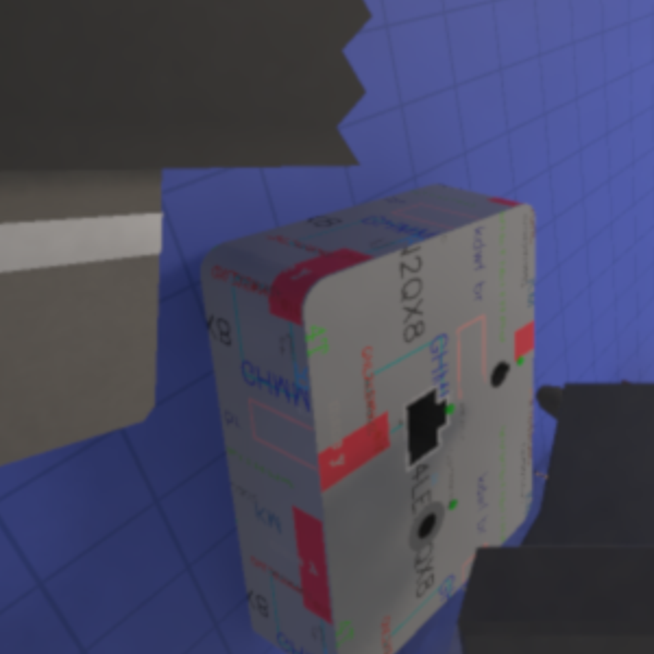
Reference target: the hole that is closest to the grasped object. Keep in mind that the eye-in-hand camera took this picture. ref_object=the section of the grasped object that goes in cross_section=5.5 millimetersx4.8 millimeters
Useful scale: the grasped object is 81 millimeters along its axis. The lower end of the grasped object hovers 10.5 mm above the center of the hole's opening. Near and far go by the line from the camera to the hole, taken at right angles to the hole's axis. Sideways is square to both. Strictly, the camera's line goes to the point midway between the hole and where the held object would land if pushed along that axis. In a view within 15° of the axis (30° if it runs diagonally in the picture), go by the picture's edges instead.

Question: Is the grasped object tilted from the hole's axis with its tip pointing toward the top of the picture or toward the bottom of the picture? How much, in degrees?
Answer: up, 14°
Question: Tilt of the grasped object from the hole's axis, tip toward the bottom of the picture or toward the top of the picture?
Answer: up
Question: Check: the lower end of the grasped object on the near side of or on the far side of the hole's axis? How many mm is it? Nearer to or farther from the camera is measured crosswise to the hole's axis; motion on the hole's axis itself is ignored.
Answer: near side, 1.6 mm
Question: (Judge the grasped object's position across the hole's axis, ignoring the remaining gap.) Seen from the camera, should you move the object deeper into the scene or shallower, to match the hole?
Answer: Deeper
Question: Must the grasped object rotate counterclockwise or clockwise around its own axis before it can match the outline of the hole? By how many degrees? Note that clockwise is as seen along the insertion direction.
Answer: Unclear from this view: somewhere between 24° clockwise and 9° counterclockwise. A closer look or another angle would help.
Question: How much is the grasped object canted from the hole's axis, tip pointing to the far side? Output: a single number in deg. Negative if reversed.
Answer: -10
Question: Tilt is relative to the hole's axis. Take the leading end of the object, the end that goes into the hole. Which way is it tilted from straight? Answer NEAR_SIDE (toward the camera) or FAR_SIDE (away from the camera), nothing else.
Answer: NEAR_SIDE
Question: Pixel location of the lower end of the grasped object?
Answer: [539, 390]
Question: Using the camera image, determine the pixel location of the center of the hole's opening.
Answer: [499, 374]
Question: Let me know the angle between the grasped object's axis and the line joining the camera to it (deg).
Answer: 71°
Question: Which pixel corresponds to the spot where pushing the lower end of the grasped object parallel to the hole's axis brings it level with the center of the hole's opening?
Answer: [494, 374]
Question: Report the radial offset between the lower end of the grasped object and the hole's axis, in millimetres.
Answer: 1.6 mm
